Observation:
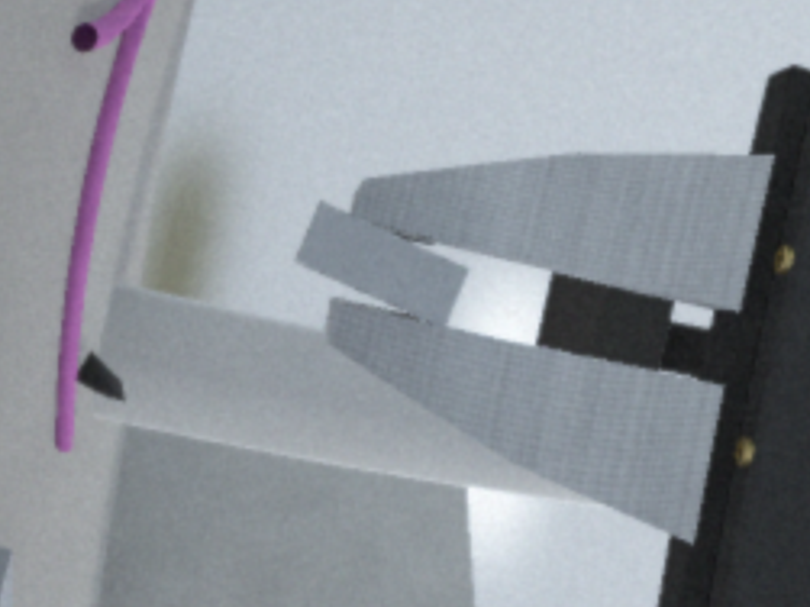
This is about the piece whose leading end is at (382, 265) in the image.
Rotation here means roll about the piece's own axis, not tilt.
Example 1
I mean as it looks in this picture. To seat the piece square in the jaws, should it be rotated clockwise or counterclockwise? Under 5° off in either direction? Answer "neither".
counterclockwise
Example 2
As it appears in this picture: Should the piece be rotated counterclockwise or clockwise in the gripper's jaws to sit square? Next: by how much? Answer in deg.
counterclockwise, 10.7°
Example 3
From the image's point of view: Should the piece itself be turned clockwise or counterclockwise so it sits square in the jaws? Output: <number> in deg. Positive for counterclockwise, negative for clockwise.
10.7
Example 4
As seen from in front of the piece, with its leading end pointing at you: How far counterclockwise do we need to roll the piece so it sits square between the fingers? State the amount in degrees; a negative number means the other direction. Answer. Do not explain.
10.7
